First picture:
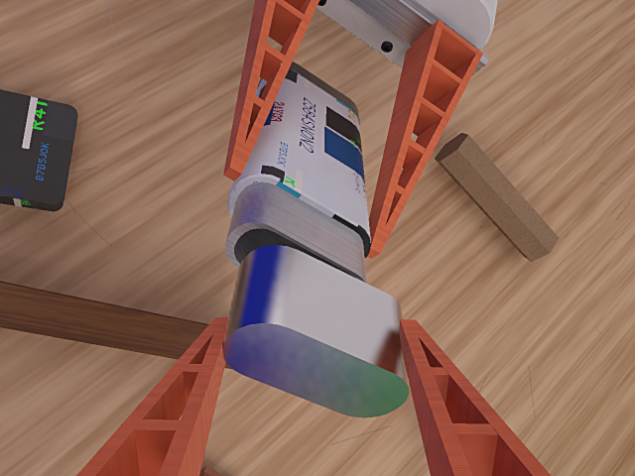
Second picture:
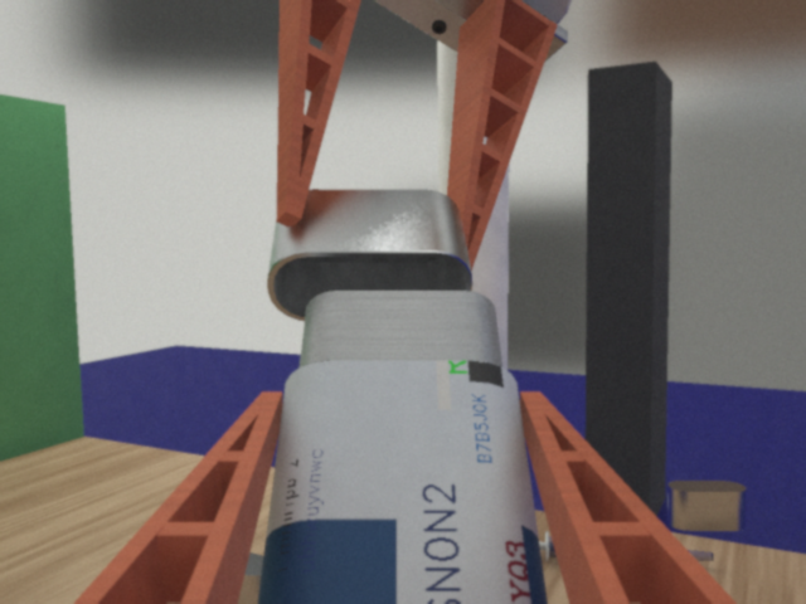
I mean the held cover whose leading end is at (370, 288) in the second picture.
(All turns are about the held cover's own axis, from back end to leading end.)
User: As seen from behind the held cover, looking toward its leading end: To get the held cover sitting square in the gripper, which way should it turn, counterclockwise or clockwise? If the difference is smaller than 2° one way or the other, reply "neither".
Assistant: Counterclockwise

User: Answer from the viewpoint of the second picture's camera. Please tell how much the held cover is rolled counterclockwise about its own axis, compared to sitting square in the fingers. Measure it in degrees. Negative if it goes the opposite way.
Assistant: 31
